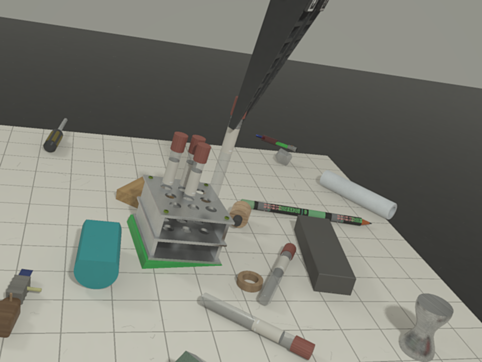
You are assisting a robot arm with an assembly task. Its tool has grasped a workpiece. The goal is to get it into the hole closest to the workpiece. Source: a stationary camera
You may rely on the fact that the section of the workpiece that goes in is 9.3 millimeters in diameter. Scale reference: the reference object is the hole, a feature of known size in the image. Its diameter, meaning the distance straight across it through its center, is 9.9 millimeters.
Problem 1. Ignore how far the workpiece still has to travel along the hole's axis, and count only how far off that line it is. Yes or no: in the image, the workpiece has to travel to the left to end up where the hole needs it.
No
